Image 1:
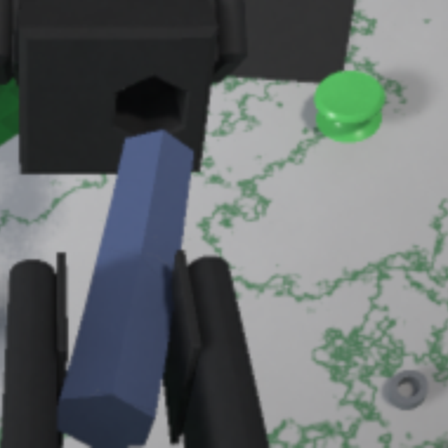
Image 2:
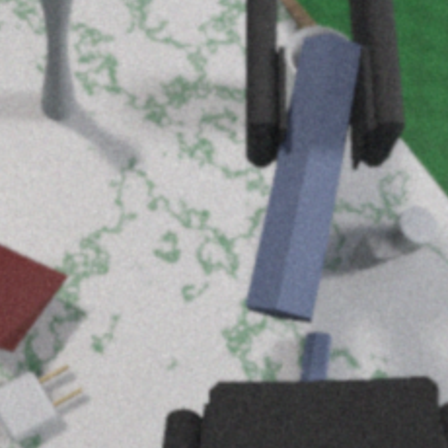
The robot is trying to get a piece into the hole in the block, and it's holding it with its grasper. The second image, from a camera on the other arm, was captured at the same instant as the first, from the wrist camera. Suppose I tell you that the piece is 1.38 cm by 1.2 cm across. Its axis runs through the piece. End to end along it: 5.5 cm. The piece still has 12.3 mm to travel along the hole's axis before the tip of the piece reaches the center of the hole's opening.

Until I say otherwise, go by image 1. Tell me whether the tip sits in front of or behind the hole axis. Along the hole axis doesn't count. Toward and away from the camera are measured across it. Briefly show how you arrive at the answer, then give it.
Image 1: tip at (156, 160), hole at (150, 110)
Image 2: tip at (278, 314), hole at (278, 381)
Let g be the gap along the axis, d the offset away from image 1's camera, and s the offset to the right in image 1
s ≈ -0.6 mm
In image 1 it looks 8.8 mm out along the axis: 0.58 g + 0.81 d = 8.8
In image 2 it looks 12.3 mm out along the axis: 1.0 g - 0.01 d = 12.3
Solving: g = 12.3 mm, d = 2.0 mm
=> Behind
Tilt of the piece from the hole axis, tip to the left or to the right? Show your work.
Tip at (156, 160)
50 mm back along its center line: (110, 390)
If it were straight, that would be at (194, 391)
The difference has a component of 82.9 px to the left
At about 7.81 px/mm, that's 82.9 / 7.81 = 10.6 mm
Its rear end leans asin(10.6 / 50) = 12° that way, so its tip points to the right
=> Right
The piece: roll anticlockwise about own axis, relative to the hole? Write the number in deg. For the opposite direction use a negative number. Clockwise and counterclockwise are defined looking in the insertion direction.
-6
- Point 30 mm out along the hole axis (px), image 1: (169, 218)
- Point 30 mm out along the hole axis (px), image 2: (277, 218)
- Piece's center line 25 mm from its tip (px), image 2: (305, 187)
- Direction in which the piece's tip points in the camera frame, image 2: [-0.21, 0.89, -0.40]
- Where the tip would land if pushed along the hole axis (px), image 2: (279, 381)
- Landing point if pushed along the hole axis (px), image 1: (148, 119)
